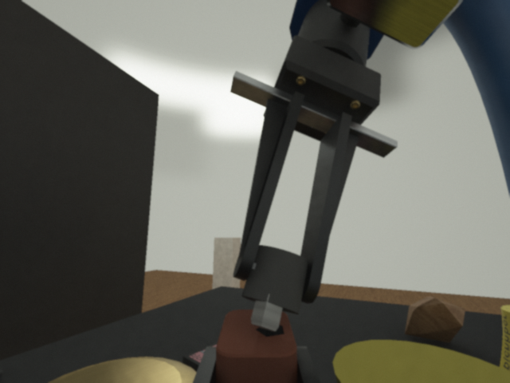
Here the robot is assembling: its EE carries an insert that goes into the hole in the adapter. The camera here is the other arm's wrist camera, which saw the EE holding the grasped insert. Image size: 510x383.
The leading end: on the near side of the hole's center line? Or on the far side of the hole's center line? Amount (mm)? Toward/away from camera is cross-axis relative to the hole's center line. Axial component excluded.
4.5 mm to the near side
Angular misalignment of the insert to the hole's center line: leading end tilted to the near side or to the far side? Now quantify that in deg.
27.6° to the near side
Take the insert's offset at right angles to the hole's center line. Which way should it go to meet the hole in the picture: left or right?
Right
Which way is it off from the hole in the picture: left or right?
Left
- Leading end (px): [264, 328]
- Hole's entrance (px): [270, 329]
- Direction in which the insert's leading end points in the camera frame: [-0.28, 0.82, -0.50]
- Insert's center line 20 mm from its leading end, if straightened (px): [264, 274]
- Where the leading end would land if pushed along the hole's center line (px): [264, 335]
